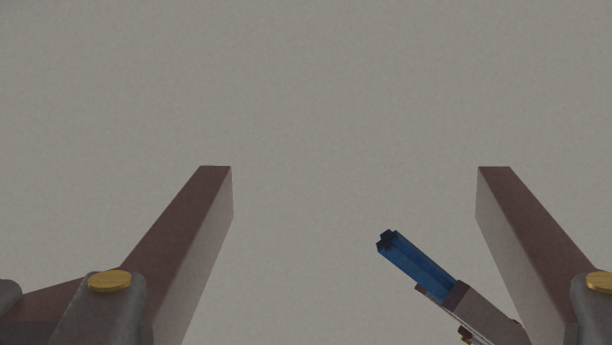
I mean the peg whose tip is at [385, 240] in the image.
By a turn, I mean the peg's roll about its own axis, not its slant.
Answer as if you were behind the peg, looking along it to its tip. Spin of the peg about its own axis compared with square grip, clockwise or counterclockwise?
counterclockwise
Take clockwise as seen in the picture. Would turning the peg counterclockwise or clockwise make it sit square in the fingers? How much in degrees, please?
counterclockwise, 31 degrees
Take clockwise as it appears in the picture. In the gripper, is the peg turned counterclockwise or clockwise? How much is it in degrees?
clockwise, 31 degrees
